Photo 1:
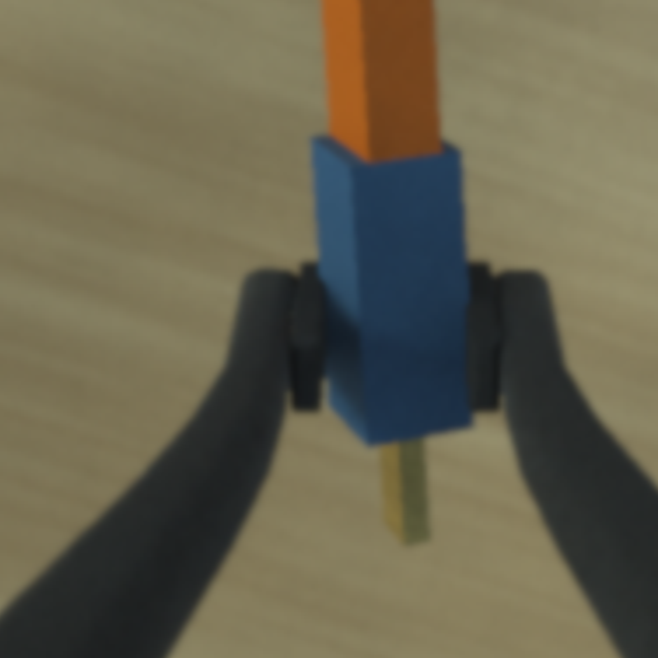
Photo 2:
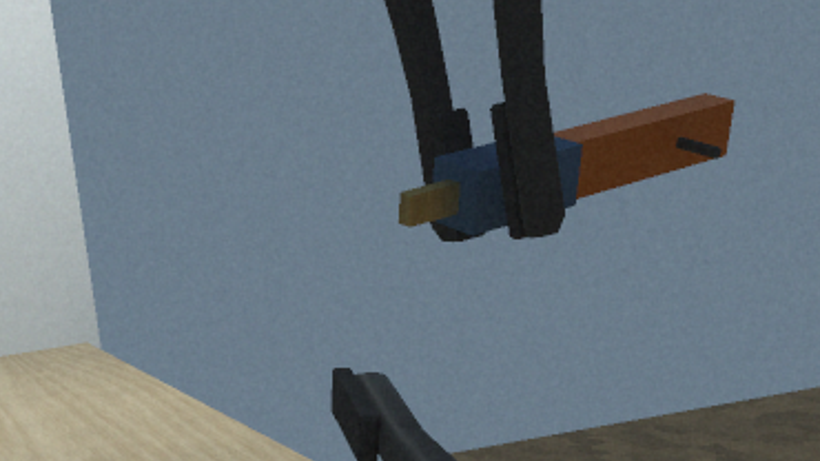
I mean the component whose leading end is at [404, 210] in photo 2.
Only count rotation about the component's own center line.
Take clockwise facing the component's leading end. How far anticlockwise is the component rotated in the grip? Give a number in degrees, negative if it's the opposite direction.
-19
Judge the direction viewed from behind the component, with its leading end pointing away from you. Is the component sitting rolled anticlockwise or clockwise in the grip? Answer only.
Anticlockwise
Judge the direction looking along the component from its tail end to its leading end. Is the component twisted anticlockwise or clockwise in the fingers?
Anticlockwise
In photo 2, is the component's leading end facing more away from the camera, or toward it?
Toward
